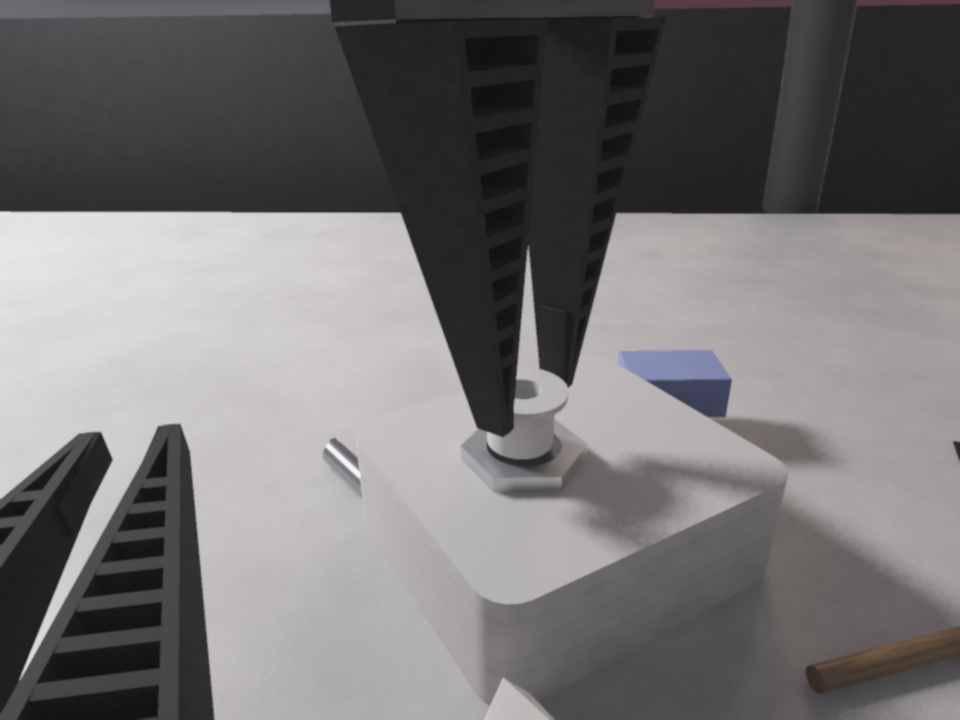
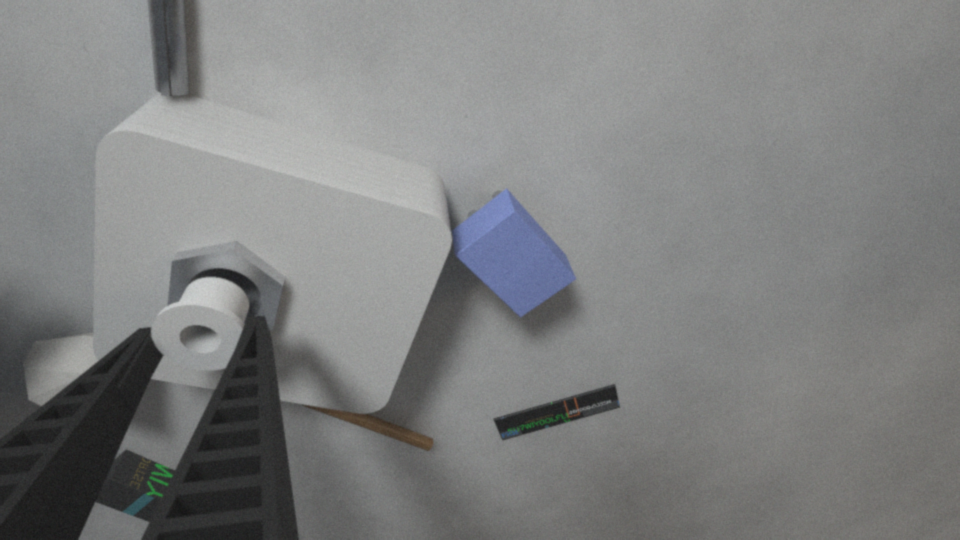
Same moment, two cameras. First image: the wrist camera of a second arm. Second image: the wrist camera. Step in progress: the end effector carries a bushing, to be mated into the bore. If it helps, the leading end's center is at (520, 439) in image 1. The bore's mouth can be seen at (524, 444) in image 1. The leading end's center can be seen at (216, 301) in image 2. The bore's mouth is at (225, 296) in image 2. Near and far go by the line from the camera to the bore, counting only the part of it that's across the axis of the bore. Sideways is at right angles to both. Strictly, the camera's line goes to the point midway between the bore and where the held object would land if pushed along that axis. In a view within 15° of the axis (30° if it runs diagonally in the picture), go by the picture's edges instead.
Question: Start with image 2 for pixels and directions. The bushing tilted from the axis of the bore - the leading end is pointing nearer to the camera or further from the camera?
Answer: nearer
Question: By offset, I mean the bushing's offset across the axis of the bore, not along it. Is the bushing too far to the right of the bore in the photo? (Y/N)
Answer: N
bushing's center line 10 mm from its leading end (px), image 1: (521, 409)
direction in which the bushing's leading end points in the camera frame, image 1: [-0.01, 0.88, 0.47]
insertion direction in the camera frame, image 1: [0.01, 0.89, 0.45]
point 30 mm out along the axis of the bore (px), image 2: (194, 365)
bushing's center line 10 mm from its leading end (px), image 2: (207, 323)
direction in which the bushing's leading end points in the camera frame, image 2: [-0.10, -0.59, 0.80]
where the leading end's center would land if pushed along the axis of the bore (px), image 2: (219, 296)
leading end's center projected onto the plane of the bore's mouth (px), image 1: (519, 446)
